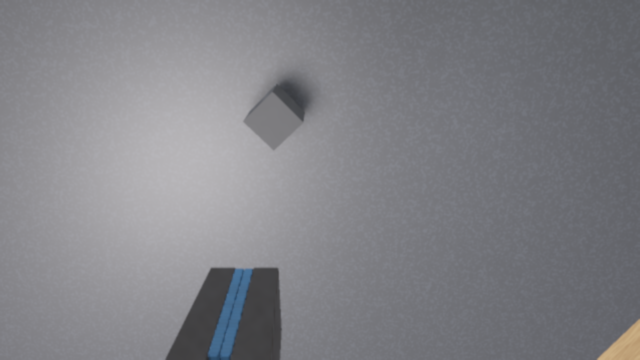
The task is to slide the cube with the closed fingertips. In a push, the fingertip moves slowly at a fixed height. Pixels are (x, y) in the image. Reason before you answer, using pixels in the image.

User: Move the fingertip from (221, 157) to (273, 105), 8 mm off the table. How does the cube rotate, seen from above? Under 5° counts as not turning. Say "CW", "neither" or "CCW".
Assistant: Center of mass: (275, 116)
Looking along the push, its line passes 6 mm left of the center of mass.
Pushing on the left turns it clockwise.
Answer: CW
